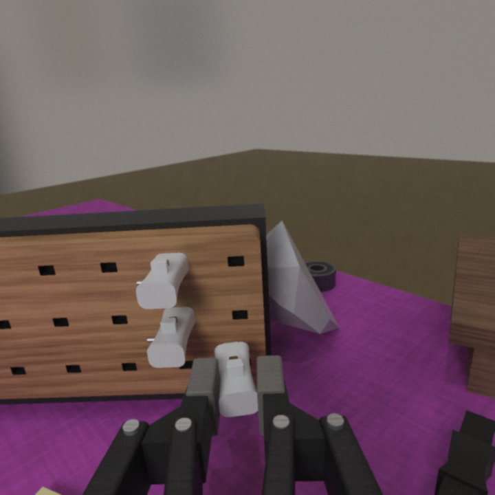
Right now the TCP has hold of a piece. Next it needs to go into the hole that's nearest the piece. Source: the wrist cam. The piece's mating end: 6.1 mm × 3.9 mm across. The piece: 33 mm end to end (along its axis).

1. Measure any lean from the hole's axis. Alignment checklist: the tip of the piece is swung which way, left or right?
left
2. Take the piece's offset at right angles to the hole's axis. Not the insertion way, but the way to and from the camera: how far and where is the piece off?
8 mm too far from the camera
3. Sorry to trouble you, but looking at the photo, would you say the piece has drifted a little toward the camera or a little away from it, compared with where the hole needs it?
away
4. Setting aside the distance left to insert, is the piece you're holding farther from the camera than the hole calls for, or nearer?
Farther
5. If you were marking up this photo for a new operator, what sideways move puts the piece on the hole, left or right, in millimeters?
Right, 3 mm
